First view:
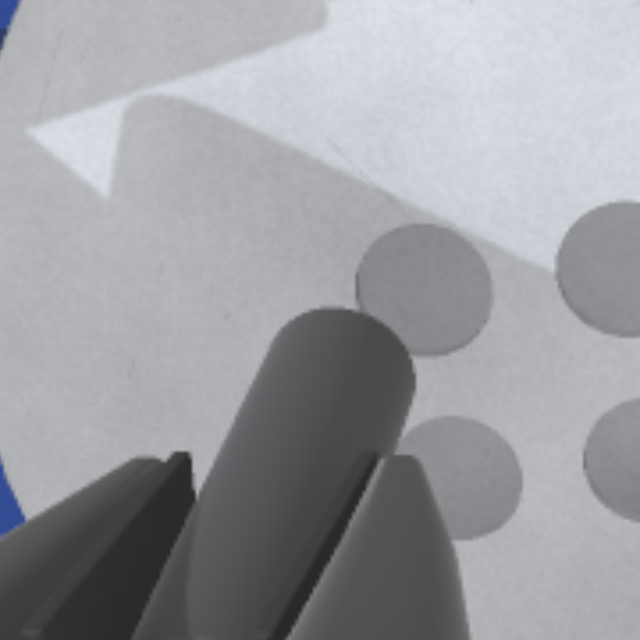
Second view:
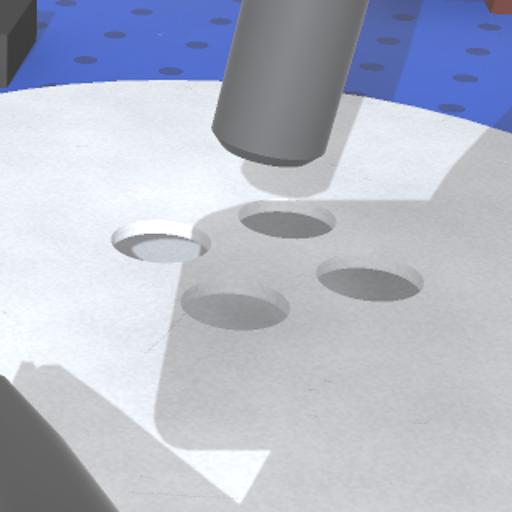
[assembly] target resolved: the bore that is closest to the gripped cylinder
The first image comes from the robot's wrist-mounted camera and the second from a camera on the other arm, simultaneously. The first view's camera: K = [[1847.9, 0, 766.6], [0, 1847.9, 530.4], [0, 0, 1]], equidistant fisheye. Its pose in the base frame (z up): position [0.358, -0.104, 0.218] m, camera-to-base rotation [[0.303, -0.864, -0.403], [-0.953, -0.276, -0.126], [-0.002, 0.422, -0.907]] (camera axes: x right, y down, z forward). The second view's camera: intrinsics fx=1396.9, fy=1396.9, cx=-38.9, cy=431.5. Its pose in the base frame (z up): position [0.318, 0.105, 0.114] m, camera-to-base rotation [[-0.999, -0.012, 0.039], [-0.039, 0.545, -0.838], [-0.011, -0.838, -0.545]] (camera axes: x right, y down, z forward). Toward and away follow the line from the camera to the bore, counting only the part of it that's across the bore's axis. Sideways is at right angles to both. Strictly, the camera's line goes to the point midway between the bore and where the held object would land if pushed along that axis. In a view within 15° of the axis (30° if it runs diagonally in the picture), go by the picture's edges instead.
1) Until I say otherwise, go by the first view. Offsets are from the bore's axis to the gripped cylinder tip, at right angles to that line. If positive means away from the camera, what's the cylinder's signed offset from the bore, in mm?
+2.2 mm
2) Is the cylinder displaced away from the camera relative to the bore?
Yes
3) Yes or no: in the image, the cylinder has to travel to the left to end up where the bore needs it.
No
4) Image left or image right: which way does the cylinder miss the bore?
Image left
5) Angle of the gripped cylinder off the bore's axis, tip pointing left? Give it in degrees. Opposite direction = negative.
5
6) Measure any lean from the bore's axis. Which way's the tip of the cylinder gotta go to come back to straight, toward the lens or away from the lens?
Away
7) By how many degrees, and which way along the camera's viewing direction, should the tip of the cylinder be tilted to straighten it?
8° away from the camera
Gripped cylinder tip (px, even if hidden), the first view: [343, 368]
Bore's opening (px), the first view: [423, 291]
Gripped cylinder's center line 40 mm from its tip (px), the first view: [253, 593]
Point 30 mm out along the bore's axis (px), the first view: [372, 380]
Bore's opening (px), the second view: [235, 304]
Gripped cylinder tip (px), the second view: [265, 150]
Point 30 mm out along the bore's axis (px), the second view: [255, 113]
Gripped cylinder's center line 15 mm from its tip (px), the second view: [293, 43]
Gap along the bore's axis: 26.1 mm
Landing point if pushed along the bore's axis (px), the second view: [246, 315]
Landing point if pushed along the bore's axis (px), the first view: [391, 292]
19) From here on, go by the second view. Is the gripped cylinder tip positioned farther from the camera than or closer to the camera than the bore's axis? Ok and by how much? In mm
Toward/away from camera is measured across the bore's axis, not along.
Closer, 3.4 mm
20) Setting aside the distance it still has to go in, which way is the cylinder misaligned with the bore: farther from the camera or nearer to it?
Nearer
